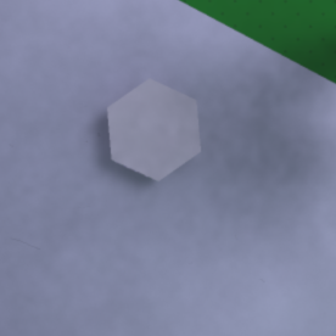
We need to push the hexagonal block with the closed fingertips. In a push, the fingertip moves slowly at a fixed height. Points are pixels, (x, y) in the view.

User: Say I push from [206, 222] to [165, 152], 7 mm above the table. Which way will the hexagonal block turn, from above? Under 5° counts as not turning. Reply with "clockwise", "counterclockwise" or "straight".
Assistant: straight
